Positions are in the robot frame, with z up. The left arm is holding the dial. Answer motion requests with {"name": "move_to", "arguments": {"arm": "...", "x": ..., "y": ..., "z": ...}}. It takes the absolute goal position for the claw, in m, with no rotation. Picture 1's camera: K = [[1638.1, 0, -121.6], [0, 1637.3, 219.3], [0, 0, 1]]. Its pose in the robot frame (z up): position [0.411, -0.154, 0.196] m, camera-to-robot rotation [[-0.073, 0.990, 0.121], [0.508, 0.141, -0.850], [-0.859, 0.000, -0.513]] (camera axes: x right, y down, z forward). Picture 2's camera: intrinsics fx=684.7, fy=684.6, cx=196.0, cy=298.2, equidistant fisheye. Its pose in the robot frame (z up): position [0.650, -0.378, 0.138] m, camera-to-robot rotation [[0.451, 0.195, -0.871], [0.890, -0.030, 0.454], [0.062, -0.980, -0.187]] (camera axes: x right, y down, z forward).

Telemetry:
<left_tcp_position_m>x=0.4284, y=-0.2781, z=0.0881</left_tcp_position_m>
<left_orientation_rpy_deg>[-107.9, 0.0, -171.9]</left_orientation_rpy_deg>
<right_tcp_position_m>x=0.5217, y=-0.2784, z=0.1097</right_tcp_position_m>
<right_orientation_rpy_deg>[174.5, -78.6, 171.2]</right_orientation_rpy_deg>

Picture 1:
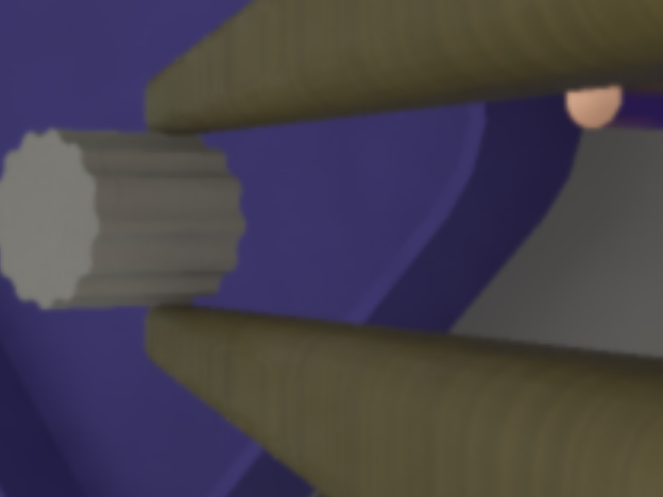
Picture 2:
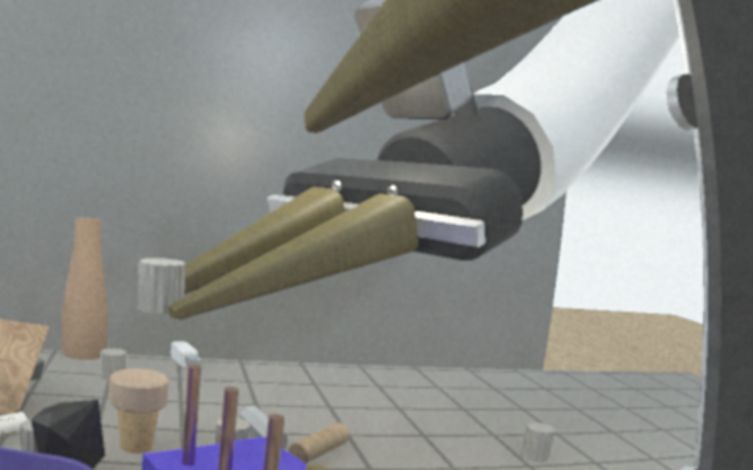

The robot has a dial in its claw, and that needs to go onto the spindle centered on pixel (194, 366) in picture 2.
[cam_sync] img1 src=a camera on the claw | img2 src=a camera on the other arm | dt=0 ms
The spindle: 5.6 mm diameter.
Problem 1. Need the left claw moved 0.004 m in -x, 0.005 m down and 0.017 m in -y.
{"name": "move_to", "arguments": {"arm": "left", "x": 0.4244, "y": -0.2951, "z": 0.0831}}

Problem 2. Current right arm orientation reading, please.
[174.5, -78.6, 171.2]
